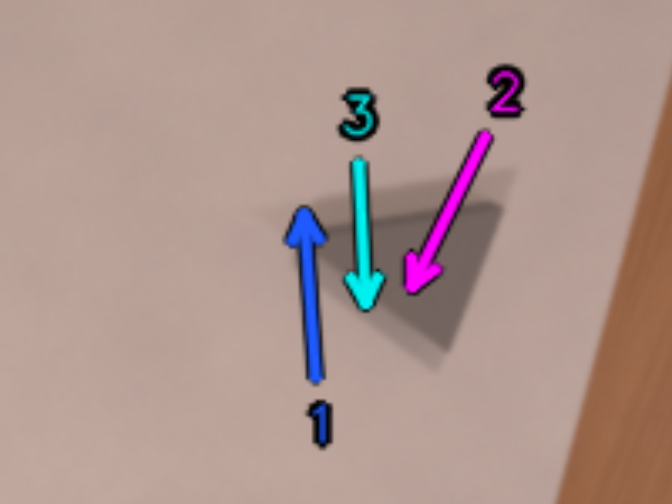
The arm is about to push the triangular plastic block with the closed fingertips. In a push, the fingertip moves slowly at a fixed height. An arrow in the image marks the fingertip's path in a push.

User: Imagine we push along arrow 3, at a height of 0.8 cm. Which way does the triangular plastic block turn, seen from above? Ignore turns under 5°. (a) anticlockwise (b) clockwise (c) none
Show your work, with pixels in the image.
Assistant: The push goes from [358, 163] to [365, 304].
In the image, it goes mostly down.
The center of mass is at [411, 264].
The push's line passes left of the center of mass.
Pushing down, left of the center of mass, turns it counterclockwise.
Answer: a
